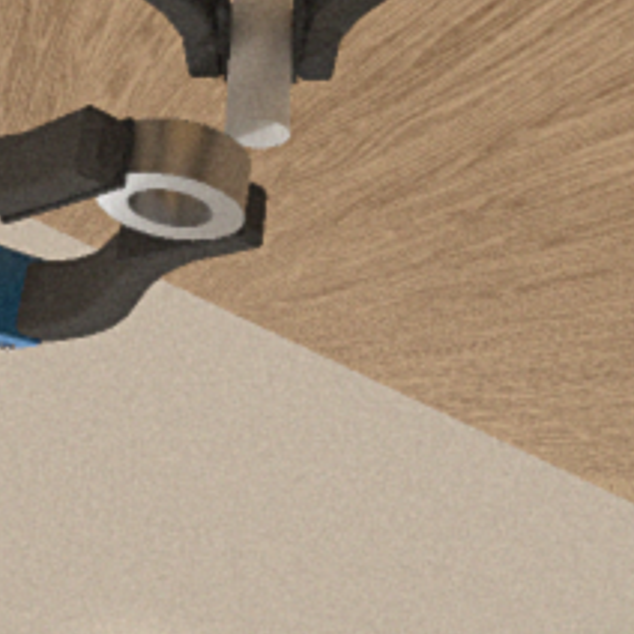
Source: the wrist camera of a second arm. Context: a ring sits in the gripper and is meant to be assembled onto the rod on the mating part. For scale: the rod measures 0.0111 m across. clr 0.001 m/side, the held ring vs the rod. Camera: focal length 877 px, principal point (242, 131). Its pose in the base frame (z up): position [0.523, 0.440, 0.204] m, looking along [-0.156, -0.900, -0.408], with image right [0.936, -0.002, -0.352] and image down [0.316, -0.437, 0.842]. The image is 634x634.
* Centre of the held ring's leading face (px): (180, 154)
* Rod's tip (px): (257, 134)
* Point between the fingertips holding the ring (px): (189, 178)
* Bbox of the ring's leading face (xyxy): [110, 116, 251, 187]
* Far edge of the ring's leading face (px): (180, 186)
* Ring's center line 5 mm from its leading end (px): (175, 183)
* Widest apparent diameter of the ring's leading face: 144 px
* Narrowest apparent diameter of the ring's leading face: 67 px
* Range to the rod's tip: 14.8 cm
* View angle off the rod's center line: 64°
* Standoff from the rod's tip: 9 mm
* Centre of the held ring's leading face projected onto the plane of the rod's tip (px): (185, 103)
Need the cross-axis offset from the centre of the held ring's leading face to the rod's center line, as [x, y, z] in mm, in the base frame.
[11.0, -10.3, -3.6]
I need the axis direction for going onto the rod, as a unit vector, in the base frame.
[-0.31, 0.00, -0.95]
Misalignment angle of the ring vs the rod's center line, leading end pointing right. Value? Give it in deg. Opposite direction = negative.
5
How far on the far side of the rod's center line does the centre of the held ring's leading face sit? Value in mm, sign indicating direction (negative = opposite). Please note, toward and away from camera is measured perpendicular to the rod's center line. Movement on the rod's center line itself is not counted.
-10
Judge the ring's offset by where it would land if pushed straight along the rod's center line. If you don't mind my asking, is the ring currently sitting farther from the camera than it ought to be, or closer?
closer
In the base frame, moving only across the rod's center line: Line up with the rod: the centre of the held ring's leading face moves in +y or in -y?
-y
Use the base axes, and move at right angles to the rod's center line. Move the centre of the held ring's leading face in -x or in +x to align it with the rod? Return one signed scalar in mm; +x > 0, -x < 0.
11
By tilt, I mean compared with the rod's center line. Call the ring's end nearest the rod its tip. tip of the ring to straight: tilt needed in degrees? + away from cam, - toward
-4°
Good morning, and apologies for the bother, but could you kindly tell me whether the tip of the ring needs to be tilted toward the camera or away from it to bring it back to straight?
Toward
